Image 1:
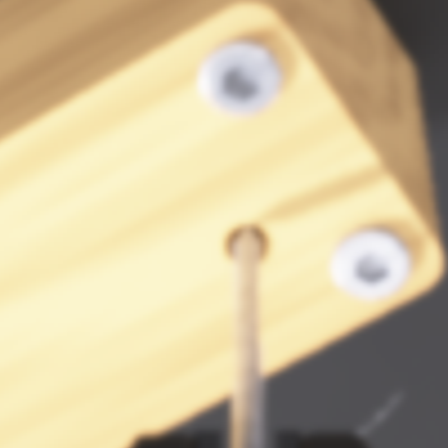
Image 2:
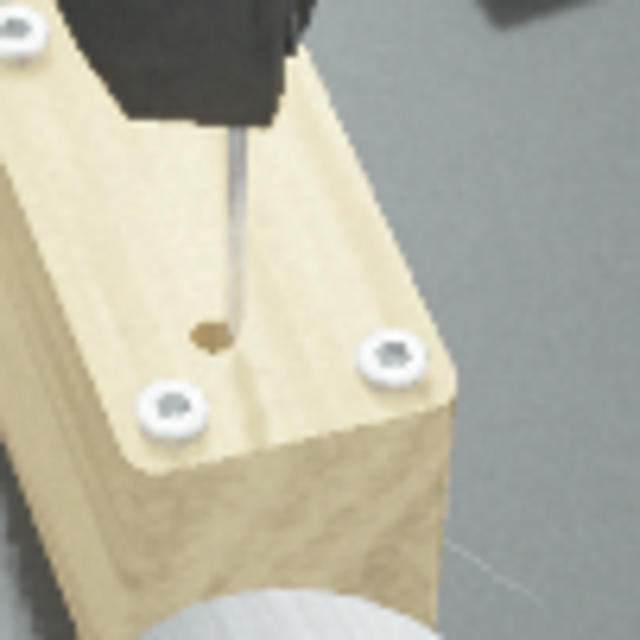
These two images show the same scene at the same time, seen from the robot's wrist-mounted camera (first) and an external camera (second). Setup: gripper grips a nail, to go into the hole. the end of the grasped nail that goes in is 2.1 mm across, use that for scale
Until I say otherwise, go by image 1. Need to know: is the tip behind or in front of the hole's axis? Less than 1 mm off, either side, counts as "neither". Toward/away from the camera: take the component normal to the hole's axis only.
In front

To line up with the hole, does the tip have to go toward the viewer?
No
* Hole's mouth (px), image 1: [247, 245]
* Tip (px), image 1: [248, 226]
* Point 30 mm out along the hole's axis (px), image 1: [246, 439]
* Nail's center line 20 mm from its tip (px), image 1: [247, 354]
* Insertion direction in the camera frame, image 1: [0.00, -0.47, 0.88]
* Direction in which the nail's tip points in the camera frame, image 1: [-0.01, -0.50, 0.87]
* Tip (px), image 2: [235, 339]
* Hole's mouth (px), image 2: [213, 336]
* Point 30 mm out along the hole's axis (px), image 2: [225, 112]
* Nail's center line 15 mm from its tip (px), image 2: [236, 229]
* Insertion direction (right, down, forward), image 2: [-0.06, 0.77, 0.64]
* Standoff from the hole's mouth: 0.0002 m
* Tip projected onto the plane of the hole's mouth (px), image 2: [235, 340]
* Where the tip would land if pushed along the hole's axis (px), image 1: [248, 225]

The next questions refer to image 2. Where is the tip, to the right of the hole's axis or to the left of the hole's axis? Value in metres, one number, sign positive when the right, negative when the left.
0.0020
